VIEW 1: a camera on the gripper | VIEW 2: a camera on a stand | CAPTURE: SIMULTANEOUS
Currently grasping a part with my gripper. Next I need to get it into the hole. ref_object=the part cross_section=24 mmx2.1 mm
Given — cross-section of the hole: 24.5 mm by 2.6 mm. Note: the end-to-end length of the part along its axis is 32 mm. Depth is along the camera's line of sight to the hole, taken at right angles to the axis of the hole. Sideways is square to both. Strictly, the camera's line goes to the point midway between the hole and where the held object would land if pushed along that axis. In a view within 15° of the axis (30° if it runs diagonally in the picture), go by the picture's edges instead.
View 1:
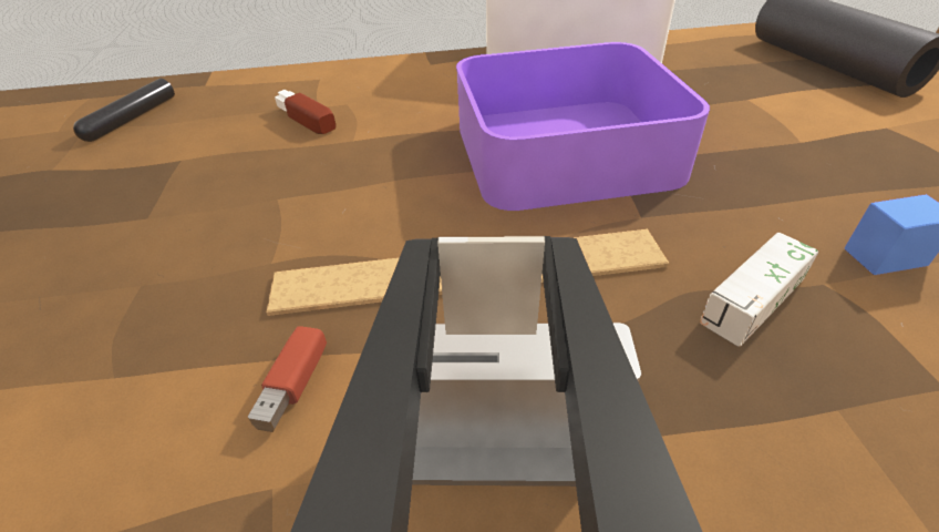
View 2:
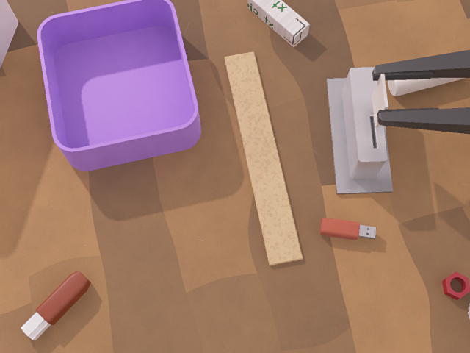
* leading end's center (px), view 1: [490, 332]
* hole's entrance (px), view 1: [453, 357]
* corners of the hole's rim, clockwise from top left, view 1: [411, 354], [497, 353], [497, 361], [410, 361]
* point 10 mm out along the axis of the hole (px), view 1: [452, 334]
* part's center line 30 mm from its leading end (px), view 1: [491, 246]
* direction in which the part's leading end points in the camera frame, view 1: [0.03, 0.74, 0.67]
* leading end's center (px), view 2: [374, 111]
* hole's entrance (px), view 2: [373, 131]
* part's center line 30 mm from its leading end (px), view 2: [384, 91]
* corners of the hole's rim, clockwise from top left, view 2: [370, 115], [373, 115], [377, 147], [373, 148]
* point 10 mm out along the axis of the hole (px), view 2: [376, 125]
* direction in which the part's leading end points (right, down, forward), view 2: [0.00, 0.34, 0.94]
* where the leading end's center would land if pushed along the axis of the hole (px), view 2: [371, 118]
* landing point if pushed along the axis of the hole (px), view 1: [491, 357]

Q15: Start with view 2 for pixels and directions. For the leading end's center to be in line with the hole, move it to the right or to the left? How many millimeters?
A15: right, 5.2 mm

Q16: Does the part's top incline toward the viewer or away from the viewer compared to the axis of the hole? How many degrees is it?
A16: 0°

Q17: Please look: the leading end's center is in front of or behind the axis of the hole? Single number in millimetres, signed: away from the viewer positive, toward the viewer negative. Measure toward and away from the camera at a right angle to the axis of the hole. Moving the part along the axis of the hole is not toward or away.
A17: 9.0

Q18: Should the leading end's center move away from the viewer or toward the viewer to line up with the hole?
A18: toward
